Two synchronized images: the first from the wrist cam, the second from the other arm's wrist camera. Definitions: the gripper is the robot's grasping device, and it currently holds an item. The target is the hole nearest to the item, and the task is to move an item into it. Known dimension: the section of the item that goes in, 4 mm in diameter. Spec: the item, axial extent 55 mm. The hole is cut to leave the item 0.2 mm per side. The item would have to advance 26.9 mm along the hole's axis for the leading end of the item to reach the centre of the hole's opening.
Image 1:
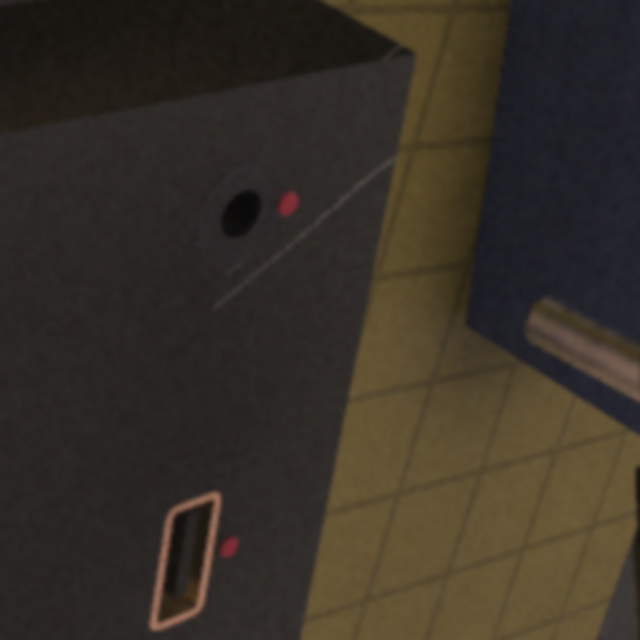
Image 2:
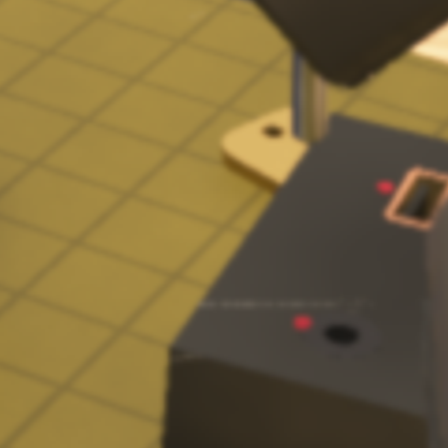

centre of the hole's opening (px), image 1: [241, 213]
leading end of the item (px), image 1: [536, 315]
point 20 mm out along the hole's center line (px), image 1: [411, 323]
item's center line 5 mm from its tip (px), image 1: [587, 343]
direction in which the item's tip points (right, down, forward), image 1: [-0.77, -0.44, 0.45]
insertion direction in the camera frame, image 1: [-0.72, -0.47, 0.51]
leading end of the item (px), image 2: [308, 137]
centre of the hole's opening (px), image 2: [341, 334]
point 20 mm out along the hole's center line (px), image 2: [360, 191]
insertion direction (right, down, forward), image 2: [-0.09, 0.80, 0.59]
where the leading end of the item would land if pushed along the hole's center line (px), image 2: [285, 333]
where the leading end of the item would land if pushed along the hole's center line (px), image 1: [301, 171]

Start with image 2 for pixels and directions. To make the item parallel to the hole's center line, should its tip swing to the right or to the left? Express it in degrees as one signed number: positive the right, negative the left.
-5

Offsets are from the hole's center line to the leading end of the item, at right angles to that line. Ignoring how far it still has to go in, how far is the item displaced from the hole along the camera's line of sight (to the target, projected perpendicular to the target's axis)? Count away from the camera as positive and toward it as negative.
-1.1 mm

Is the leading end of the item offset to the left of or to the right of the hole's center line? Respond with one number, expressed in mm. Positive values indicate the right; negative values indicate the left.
-6.7

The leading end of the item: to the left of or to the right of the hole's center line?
left

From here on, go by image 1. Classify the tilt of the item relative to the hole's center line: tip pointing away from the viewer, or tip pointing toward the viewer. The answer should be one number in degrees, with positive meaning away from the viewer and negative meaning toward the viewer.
-4

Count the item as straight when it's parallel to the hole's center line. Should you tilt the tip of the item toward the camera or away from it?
away
